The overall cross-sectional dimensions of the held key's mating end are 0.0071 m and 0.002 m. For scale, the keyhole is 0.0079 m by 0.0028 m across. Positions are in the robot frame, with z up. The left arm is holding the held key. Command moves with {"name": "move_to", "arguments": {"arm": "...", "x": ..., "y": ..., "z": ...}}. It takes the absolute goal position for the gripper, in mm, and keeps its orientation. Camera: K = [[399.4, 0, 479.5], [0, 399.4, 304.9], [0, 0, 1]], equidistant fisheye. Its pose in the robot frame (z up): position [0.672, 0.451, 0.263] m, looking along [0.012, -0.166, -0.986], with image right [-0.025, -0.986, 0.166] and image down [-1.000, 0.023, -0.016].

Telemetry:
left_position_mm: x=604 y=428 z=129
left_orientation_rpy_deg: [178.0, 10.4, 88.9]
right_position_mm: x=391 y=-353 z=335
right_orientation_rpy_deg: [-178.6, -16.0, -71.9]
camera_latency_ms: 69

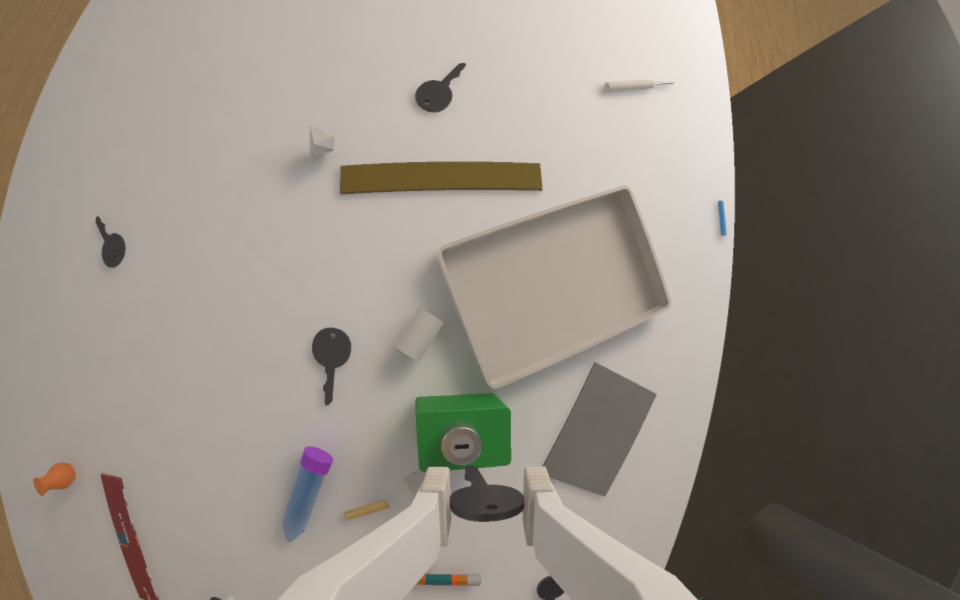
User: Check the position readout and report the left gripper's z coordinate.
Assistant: 129 mm
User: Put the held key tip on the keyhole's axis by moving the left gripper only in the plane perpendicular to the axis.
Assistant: {"name": "move_to", "arguments": {"arm": "left", "x": 600, "y": 426, "z": 129}}
